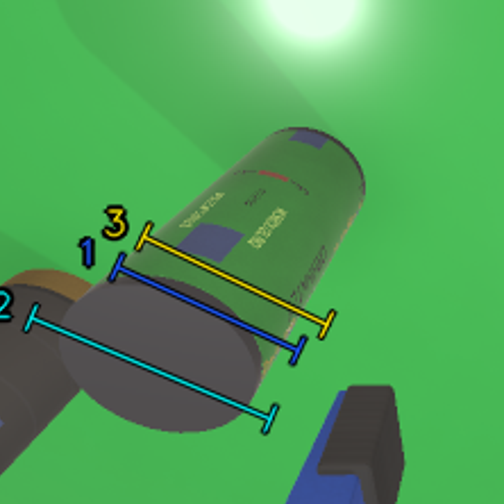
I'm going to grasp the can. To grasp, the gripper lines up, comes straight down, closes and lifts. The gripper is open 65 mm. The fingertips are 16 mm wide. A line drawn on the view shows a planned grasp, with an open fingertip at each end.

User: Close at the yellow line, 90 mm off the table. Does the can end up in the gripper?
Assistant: Yes
